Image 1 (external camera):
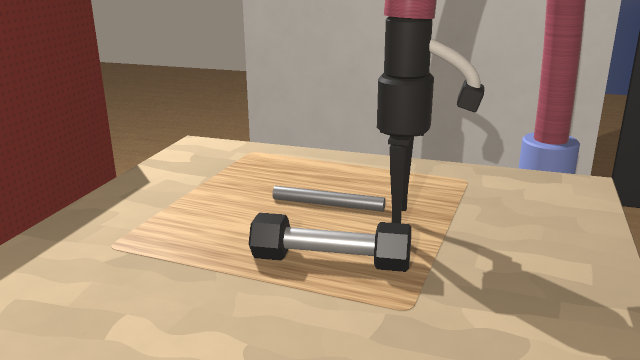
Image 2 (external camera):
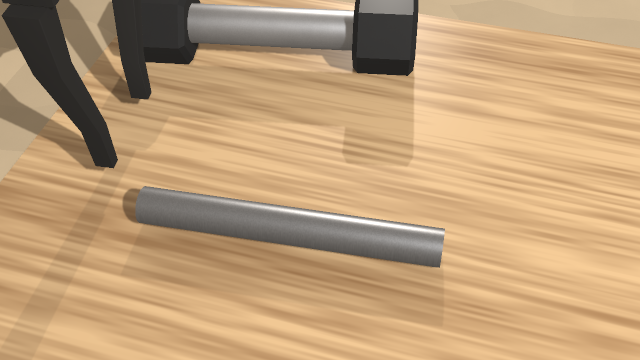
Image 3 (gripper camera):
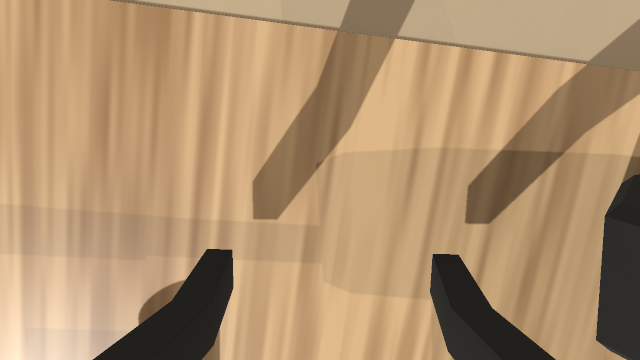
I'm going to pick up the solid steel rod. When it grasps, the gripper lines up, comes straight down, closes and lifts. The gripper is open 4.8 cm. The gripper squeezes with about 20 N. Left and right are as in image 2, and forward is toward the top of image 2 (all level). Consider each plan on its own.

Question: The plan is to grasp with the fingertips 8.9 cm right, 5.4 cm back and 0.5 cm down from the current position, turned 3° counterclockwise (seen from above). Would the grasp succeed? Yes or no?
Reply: Yes

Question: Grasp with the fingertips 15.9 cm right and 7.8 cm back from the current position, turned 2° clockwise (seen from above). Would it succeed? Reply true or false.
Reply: false

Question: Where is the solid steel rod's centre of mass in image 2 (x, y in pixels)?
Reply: (288, 225)
